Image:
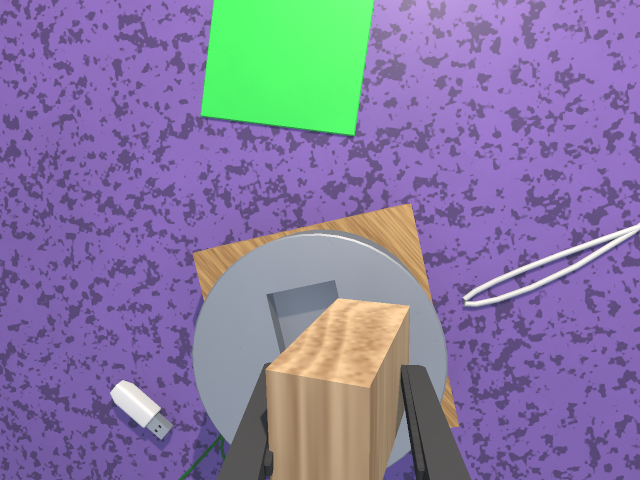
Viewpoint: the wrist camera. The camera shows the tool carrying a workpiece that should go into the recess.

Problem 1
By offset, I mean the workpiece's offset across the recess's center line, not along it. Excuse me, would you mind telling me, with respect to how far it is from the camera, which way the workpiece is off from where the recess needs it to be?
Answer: Too near the camera
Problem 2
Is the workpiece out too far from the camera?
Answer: No
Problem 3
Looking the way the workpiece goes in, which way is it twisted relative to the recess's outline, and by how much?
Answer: Clockwise, 14°
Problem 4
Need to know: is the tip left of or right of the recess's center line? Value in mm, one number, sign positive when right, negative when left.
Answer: 24.0
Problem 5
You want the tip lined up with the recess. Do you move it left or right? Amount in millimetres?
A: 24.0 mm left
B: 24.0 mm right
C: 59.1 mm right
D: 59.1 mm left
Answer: A
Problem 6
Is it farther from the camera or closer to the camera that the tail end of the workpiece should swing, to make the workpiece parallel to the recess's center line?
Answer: Closer
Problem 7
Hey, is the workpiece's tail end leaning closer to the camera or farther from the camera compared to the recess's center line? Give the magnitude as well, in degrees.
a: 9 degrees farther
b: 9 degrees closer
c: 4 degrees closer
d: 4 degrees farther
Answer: a
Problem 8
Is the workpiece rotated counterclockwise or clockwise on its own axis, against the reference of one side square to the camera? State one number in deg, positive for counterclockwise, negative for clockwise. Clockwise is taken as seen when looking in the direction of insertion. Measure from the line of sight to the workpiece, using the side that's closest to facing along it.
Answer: 27
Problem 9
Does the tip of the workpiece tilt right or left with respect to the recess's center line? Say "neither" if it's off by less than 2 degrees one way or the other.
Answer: Right
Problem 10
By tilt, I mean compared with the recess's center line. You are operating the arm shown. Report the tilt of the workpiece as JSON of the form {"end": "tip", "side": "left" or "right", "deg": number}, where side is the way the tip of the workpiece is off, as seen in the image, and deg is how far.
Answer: {"end": "tip", "side": "right", "deg": 13}
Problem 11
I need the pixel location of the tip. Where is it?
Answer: (372, 348)
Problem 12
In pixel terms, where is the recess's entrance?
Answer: (310, 332)
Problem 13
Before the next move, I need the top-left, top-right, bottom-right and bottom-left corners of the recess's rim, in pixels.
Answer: (266, 294), (334, 279), (355, 370), (287, 382)
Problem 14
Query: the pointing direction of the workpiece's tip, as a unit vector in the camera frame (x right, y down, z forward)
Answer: [0.35, -0.18, 0.92]
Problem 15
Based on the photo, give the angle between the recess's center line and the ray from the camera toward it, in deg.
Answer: 18
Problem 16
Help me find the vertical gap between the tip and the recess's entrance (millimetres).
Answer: 21.5
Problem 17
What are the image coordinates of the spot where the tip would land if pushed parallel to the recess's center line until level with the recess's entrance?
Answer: (371, 331)
